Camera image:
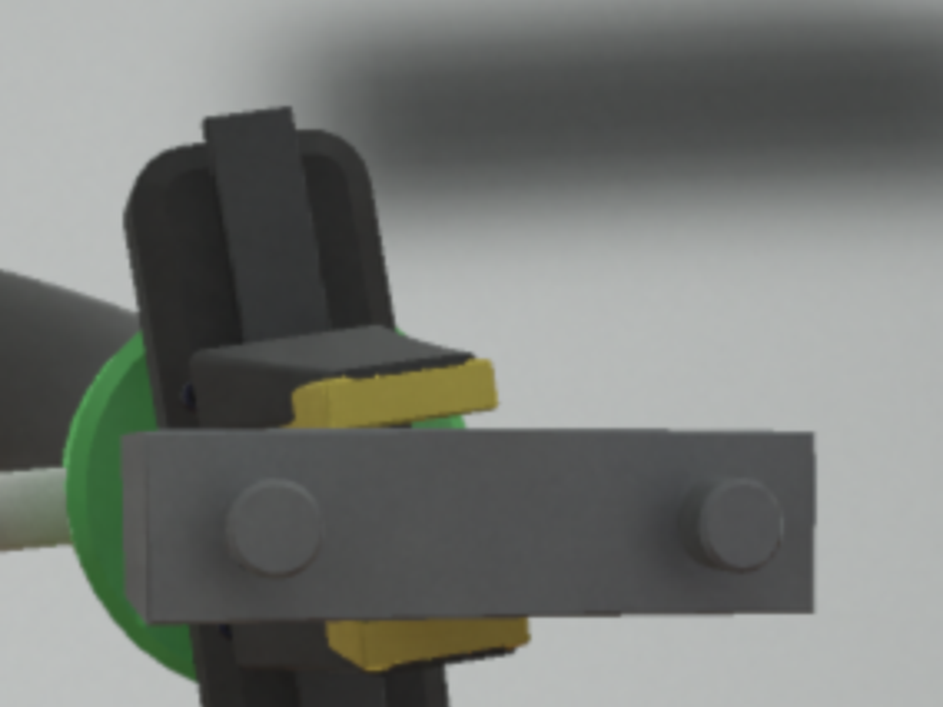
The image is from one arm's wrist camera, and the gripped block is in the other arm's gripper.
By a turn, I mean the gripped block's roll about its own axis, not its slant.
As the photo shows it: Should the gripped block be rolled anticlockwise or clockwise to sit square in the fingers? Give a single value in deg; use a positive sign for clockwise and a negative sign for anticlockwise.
-8
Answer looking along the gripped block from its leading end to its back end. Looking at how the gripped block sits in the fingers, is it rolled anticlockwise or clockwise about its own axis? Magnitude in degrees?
Clockwise, 8 degrees
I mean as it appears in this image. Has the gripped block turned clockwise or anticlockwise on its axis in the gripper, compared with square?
Clockwise
